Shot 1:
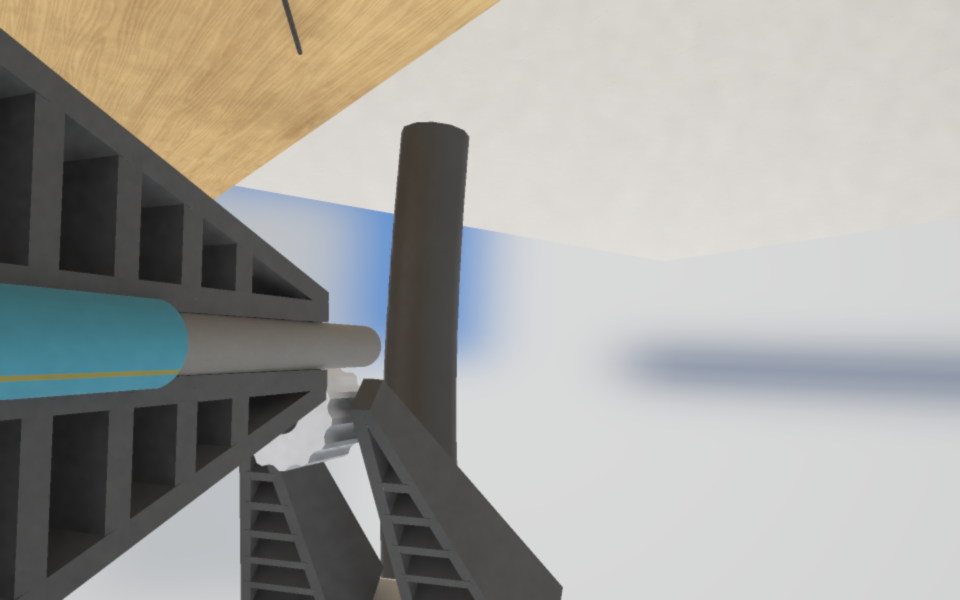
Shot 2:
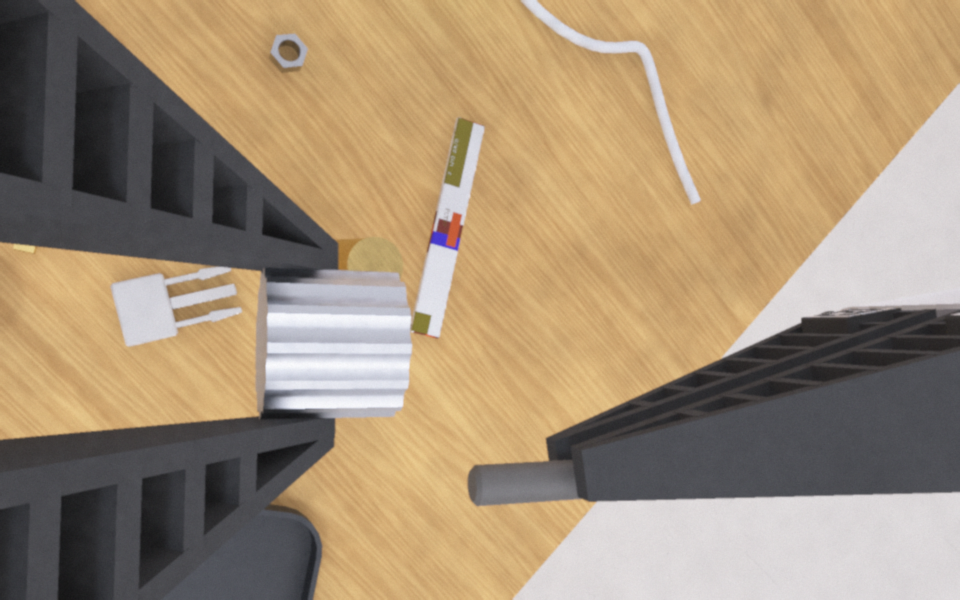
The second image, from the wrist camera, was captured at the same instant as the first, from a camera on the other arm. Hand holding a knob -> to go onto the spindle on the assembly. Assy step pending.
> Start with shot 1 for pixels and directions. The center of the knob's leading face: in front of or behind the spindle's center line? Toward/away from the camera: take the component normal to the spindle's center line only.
behind

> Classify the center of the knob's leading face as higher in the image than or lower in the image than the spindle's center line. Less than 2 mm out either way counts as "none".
lower

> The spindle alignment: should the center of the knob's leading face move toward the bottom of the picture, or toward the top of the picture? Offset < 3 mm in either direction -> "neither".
up

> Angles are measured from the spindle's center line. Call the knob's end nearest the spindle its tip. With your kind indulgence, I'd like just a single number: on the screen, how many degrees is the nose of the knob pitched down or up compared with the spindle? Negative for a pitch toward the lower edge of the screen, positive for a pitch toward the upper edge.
+2°

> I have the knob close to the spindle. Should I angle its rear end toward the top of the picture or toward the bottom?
Top
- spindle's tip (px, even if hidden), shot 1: (363, 346)
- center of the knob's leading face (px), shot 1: (282, 415)
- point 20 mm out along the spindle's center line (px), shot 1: (403, 346)
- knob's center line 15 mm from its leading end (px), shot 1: (313, 412)
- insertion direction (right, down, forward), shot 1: [-0.27, -0.05, -0.96]
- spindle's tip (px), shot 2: (472, 485)
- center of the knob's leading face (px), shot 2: (393, 344)
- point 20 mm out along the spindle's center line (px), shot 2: (365, 492)
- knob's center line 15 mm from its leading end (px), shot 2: (299, 343)
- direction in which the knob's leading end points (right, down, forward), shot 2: [0.94, 0.03, 0.33]
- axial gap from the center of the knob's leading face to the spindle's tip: 18 mm
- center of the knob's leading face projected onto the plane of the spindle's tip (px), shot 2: (499, 343)
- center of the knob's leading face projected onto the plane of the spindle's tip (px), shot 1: (234, 423)

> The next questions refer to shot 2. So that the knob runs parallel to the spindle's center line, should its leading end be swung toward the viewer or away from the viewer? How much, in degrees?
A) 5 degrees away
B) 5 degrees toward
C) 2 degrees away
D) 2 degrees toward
D

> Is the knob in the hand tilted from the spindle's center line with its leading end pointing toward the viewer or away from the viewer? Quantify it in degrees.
2 degrees away
